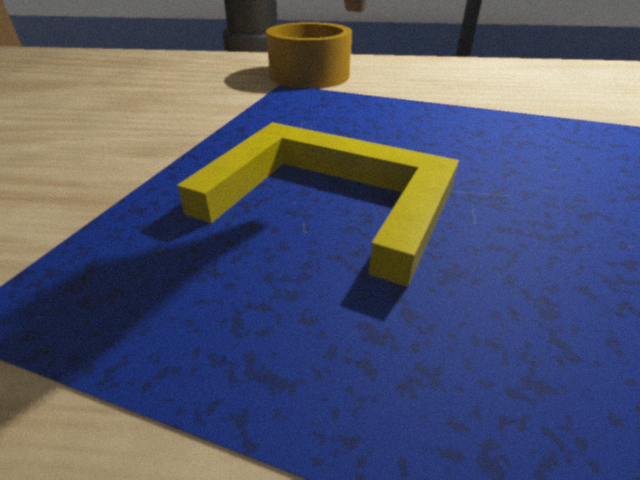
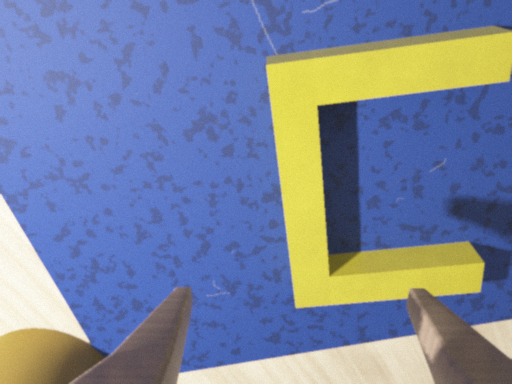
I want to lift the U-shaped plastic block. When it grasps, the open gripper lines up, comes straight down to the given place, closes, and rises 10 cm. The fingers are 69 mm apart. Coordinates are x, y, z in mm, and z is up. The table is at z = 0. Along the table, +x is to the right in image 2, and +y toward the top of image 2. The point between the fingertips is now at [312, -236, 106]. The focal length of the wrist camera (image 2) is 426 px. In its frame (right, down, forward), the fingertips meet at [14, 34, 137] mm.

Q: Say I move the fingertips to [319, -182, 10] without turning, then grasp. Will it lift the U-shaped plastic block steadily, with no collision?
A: No.

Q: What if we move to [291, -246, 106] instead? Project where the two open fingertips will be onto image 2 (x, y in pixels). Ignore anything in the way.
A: [130, 317] and [337, 319]

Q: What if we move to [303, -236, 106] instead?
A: [164, 295] and [379, 296]

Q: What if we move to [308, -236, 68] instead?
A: [195, 231] and [368, 231]
